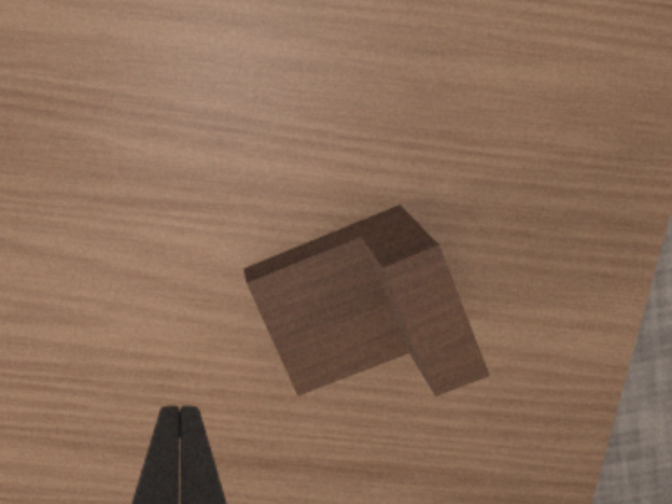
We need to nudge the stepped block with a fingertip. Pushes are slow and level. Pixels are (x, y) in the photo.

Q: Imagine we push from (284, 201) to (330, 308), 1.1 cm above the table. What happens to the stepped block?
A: It slides, and turns counterclockwise by about 30° (seen from above).
